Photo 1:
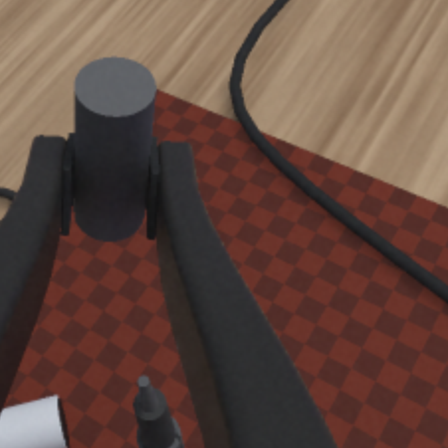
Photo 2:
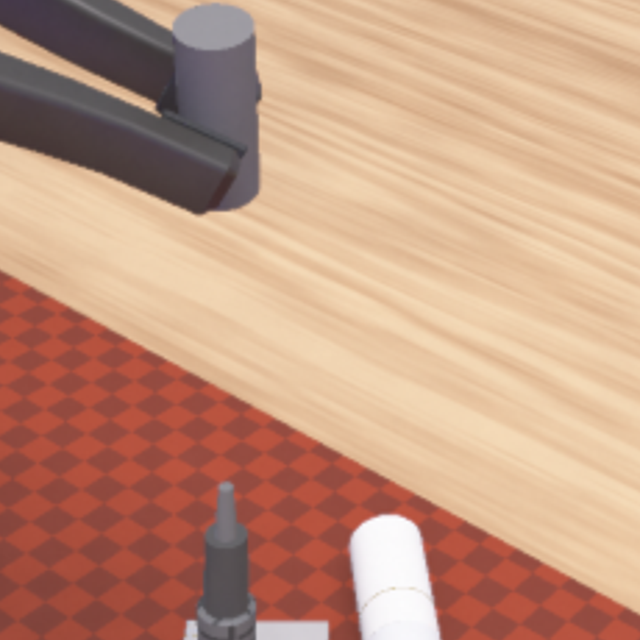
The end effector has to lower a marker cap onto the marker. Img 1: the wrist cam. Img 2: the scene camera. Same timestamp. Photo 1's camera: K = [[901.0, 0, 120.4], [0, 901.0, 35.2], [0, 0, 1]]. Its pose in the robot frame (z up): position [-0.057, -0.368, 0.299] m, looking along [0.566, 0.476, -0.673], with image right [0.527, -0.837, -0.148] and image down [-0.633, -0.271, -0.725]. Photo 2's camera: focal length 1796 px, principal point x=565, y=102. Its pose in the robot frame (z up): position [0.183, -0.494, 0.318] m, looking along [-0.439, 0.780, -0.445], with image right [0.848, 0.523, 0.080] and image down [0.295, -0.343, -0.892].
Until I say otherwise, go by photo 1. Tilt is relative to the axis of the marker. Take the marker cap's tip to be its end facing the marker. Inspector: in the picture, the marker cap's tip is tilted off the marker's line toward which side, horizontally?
Left

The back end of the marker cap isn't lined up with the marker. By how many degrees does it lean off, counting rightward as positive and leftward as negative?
+10°

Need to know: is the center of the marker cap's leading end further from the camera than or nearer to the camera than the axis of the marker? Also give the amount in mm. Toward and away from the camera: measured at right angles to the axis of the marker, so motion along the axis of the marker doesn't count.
nearer, 1 mm

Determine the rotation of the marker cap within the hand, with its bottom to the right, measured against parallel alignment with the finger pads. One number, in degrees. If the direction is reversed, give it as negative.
0

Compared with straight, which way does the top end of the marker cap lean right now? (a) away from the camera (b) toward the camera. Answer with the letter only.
b

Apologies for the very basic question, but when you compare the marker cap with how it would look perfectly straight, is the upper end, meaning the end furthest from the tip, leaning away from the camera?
No

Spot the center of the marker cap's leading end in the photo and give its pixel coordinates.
x=109, y=212

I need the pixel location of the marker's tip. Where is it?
x=143, y=381

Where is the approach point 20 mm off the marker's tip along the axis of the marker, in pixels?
x=130, y=336

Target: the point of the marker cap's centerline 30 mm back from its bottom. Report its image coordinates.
x=114, y=95

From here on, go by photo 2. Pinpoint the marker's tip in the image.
x=225, y=486

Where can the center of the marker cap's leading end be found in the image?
x=222, y=188

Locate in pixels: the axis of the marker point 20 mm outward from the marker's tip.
x=225, y=395

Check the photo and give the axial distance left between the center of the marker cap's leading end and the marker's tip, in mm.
63 mm

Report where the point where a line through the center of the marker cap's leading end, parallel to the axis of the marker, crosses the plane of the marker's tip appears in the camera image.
x=223, y=494

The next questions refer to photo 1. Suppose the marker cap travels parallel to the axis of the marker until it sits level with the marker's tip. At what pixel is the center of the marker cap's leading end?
x=153, y=380

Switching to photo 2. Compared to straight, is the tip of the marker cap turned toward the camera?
No

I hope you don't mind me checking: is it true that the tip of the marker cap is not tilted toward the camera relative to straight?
Yes
